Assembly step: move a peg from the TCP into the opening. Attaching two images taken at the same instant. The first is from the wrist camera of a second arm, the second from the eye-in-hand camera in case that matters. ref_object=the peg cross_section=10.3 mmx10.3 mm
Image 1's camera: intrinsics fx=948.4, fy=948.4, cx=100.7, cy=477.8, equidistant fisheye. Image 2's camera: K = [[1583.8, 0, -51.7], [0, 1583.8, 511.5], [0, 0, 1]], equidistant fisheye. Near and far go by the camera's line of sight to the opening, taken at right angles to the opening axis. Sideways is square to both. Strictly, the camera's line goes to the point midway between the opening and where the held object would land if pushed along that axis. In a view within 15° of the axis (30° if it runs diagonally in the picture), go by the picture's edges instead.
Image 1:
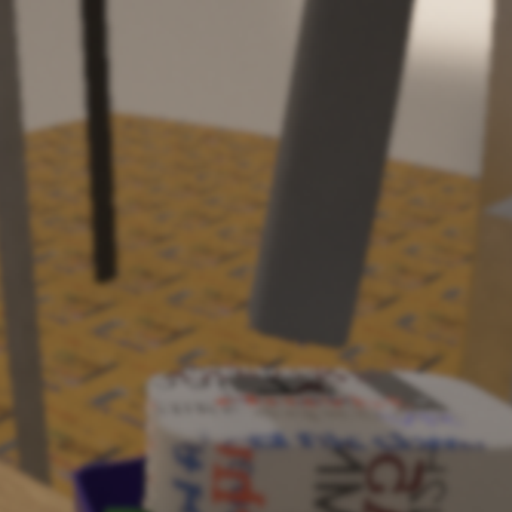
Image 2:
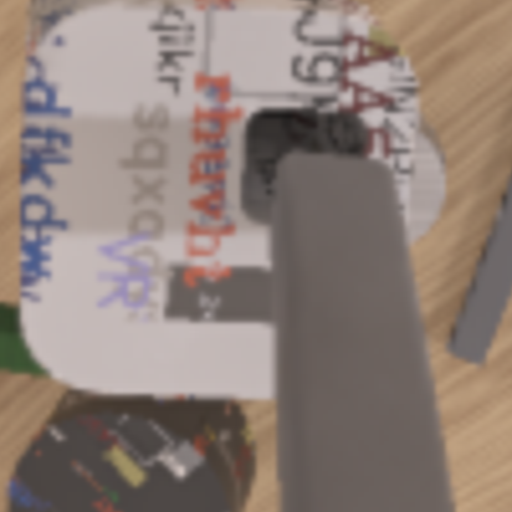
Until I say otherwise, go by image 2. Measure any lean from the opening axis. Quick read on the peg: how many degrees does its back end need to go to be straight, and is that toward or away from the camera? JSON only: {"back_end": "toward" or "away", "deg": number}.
{"back_end": "toward", "deg": 6}
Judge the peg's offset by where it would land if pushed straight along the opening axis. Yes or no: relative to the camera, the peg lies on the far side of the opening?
Yes
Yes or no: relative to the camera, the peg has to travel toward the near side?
Yes
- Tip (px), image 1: (294, 333)
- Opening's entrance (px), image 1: (281, 384)
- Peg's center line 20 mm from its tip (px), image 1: (331, 153)
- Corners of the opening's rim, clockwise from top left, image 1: (224, 374), (320, 376), (344, 396), (237, 395)
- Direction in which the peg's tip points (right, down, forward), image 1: [-0.15, 0.92, 0.37]
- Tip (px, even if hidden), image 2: (331, 205)
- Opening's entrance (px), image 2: (304, 168)
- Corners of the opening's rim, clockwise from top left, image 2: (246, 105), (370, 111), (359, 229), (238, 223)
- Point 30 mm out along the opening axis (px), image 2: (361, 297)
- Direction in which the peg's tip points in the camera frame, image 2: [0.15, -0.63, 0.76]
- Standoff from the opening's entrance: 5.4 mm
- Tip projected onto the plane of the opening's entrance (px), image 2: (321, 185)
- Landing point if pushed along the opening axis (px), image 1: (292, 382)
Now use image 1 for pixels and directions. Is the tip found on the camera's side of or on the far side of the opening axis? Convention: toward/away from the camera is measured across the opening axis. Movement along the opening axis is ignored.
Far side
